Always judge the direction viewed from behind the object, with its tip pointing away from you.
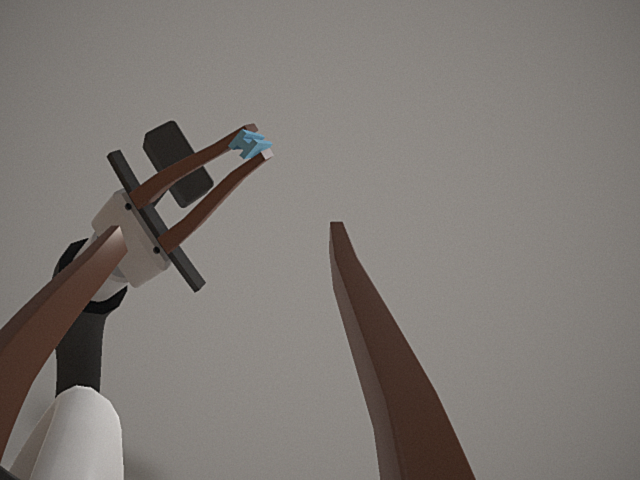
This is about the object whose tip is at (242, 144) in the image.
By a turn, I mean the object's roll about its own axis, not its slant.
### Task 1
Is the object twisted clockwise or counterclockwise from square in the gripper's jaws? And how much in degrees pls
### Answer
Clockwise, 17°
